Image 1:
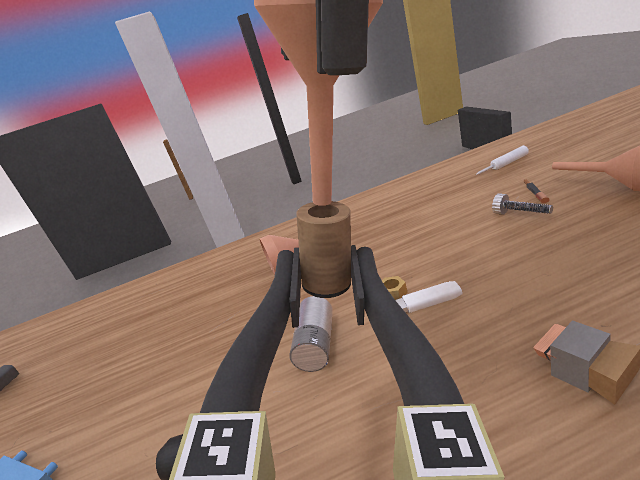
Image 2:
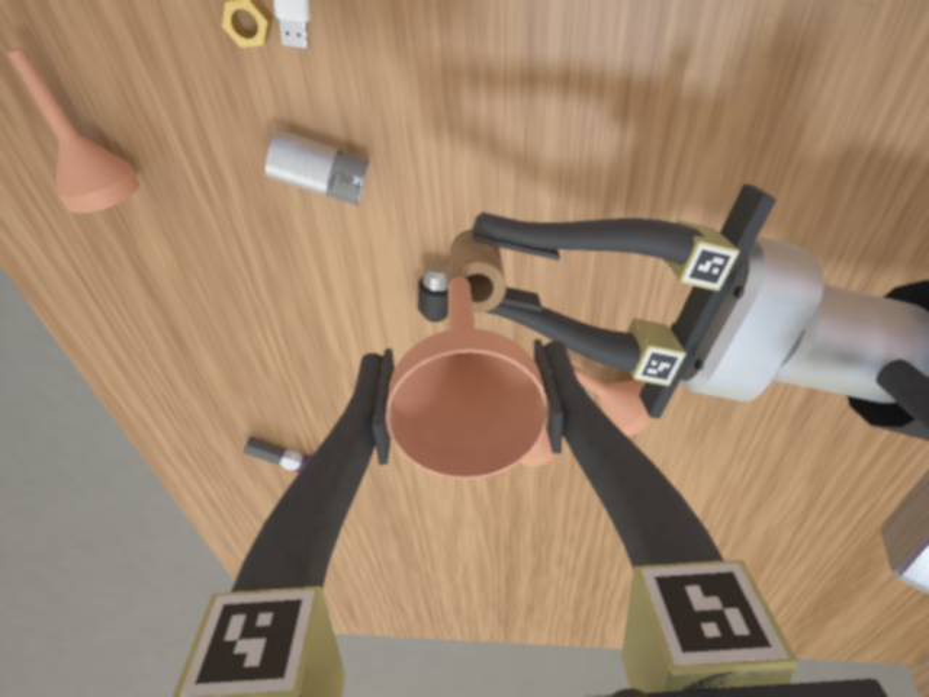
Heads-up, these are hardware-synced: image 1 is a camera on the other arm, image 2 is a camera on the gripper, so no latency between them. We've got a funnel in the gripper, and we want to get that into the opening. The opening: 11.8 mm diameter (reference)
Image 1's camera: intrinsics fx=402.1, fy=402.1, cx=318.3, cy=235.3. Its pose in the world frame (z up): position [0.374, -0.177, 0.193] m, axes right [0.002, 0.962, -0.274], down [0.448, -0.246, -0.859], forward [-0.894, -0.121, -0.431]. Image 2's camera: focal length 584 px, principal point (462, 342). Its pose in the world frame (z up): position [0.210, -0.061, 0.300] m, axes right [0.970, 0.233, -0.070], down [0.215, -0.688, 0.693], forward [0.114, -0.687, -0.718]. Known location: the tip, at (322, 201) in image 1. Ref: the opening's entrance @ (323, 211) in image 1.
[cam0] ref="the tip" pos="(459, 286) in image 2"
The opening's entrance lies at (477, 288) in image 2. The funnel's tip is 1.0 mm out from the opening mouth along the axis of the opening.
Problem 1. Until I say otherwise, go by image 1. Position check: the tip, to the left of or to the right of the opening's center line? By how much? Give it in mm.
0.3 mm left
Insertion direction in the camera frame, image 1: [0.04, 0.88, 0.47]
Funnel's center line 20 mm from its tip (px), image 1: (321, 151)

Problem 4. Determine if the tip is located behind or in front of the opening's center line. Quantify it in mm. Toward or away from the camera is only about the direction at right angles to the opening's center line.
6.8 mm behind

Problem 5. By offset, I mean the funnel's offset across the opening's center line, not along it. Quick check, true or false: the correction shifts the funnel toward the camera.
True
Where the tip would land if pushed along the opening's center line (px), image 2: (459, 285)
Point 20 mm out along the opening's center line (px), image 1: (321, 159)
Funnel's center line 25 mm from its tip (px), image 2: (461, 319)
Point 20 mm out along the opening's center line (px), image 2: (479, 315)
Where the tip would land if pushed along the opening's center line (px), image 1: (322, 203)

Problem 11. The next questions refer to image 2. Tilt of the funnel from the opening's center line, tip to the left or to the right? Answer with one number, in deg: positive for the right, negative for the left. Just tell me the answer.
-1

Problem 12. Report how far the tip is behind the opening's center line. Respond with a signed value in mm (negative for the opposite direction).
-1.6
